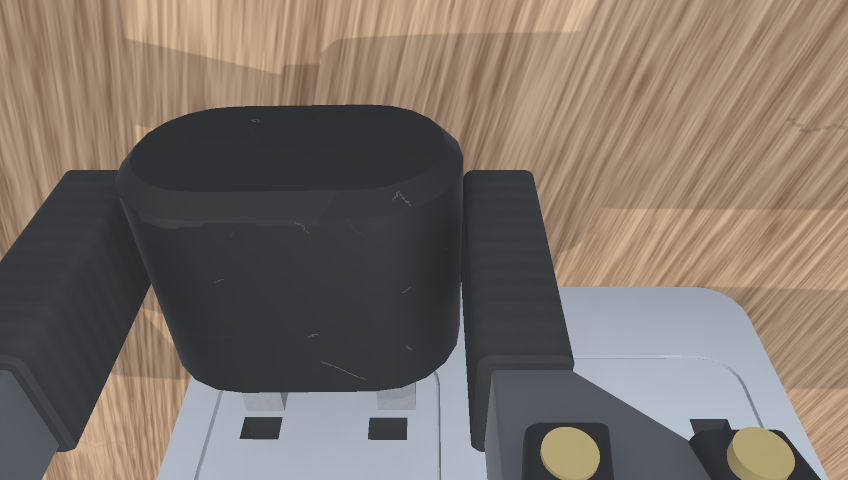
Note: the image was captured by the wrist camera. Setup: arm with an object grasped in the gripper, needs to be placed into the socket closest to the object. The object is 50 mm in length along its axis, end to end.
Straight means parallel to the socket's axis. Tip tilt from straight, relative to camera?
3° toward the camera.
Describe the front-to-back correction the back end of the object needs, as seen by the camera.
Leaning toward the camera
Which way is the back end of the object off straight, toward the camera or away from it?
Away from the camera, by 3°.
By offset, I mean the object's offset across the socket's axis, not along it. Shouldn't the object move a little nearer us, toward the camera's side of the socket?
Yes
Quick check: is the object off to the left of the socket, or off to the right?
It's off to the right.
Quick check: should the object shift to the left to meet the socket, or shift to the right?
It should shift to the left.
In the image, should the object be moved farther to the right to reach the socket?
No
